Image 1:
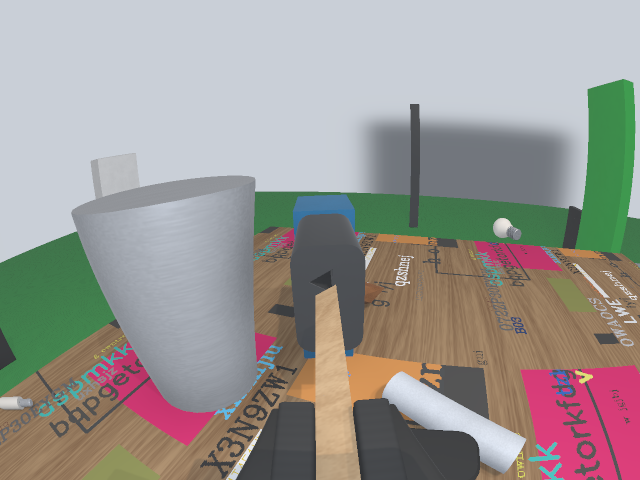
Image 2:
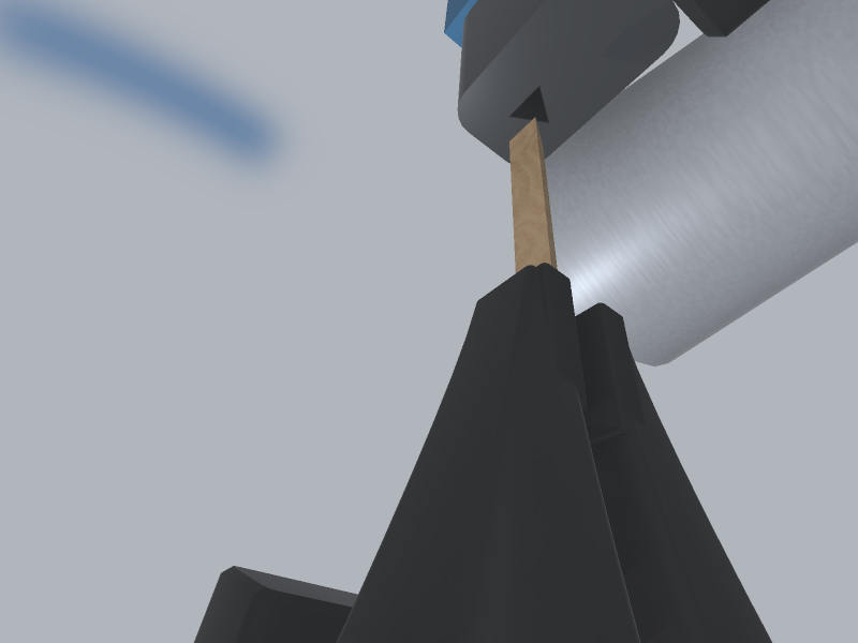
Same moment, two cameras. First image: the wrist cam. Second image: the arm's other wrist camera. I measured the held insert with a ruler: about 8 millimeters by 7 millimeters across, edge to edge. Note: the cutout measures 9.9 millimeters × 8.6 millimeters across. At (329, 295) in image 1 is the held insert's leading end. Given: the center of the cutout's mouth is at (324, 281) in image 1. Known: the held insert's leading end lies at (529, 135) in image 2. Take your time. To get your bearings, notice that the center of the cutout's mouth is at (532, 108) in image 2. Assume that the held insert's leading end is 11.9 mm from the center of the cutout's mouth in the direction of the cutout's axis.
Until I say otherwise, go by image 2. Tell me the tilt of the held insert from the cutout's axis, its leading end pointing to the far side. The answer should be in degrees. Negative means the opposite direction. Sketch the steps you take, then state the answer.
If it were straight, the held insert would be seen about 32° from end-on
It's seen about 32° from end-on
Its tail end leans 32 - 32 = 0°
Answer: 0
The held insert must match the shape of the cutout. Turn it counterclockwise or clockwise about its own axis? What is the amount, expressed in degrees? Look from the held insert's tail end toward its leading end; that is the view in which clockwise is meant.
1 degree counterclockwise
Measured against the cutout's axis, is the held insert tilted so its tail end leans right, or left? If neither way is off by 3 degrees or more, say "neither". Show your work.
Leading end at (529, 135)
30 mm back along its center line: (537, 221)
If it were straight, that would be at (537, 221)
The difference has a component of 0.0 px left
At about 5.31 px/mm, that's 0.0 / 5.31 = 0.0 mm
Its tail end leans asin(0.0 / 30) = 0° that way
Answer: neither
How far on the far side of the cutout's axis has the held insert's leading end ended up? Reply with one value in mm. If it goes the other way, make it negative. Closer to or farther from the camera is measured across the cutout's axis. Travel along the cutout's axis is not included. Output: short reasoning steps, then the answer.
Image 2: leading end at (529, 135), cutout at (532, 108)
Image 1: leading end at (329, 295), cutout at (324, 281)
Let g be the gap along the axis, d the offset away from image 2's camera, and s the offset to the right in image 2
s ≈ -1.4 mm
In image 2 it looks 5.5 mm out along the axis: 0.49 g + 0.87 d + 0.01 s = 5.5
In image 1 it looks 4.6 mm out along the axis: 0.45 g - 0.58 d + 0.68 s = 4.6
Solving: g = 11.9 mm, d = -0.4 mm
Answer: -0.4
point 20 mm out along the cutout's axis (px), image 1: (326, 310)
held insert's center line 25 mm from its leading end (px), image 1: (332, 340)
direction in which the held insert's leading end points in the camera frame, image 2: [0.07, -0.77, 0.63]
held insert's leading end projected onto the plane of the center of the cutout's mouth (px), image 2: (526, 108)
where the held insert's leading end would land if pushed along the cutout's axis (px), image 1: (327, 279)
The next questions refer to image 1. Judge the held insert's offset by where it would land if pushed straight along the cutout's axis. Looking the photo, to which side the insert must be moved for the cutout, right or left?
Left
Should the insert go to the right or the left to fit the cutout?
It should go to the left.
